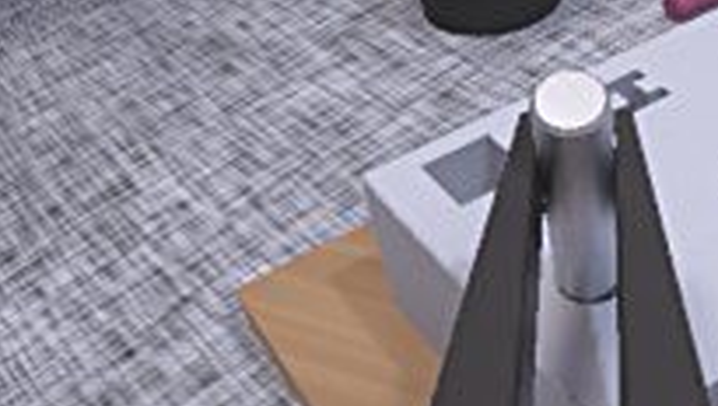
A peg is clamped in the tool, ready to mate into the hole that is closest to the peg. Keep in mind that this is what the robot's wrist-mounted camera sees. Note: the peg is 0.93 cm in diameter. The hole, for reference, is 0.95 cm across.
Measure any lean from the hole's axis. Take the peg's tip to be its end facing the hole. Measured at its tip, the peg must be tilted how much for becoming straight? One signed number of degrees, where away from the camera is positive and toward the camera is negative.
-18.2°
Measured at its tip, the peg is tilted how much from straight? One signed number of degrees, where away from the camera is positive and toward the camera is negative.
+18.2°
